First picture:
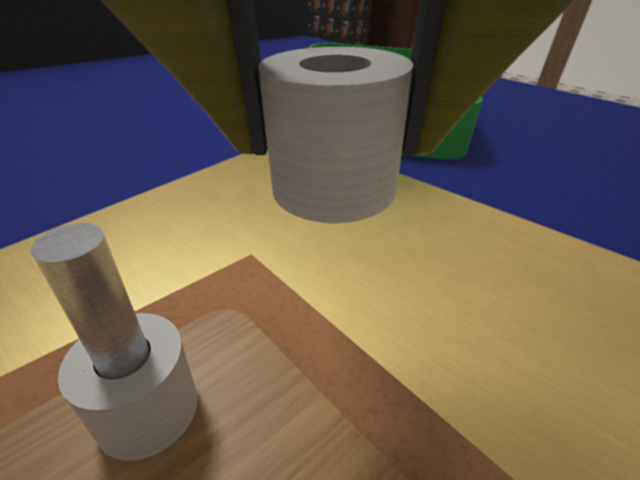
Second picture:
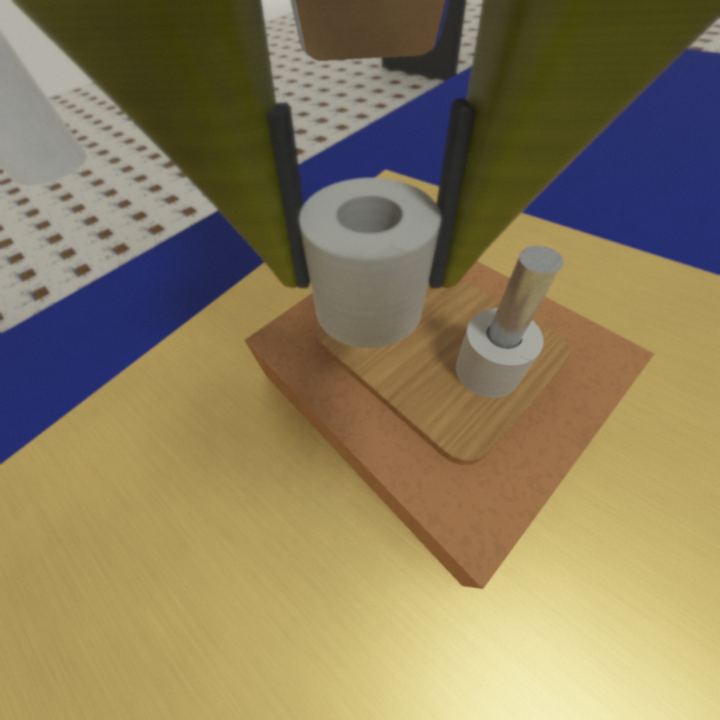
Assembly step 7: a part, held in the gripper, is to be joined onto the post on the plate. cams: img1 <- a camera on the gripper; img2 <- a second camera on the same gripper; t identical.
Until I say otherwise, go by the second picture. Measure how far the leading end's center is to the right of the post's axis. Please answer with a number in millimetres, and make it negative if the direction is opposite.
-33.8
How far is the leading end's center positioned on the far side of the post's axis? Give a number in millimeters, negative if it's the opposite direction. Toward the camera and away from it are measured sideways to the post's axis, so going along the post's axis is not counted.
-27.1
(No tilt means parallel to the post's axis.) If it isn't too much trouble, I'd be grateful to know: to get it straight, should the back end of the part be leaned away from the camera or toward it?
Toward
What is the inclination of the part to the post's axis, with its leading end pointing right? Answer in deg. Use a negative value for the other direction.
-3
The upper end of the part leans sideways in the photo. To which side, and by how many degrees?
Right, 3°
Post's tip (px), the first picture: (68, 241)
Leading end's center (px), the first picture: (334, 188)
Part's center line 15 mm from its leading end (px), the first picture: (334, 105)
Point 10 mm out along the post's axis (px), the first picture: (40, 183)
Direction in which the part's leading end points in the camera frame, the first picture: [0.02, 0.78, 0.62]
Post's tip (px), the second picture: (541, 258)
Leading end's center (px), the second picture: (368, 307)
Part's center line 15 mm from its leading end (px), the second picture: (369, 246)
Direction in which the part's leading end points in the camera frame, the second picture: [0.03, 0.56, 0.83]
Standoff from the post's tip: 2.7 mm
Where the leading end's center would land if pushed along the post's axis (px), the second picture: (369, 315)
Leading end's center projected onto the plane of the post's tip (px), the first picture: (333, 201)
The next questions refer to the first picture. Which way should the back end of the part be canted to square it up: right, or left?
It should be canted right.
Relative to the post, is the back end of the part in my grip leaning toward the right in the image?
No
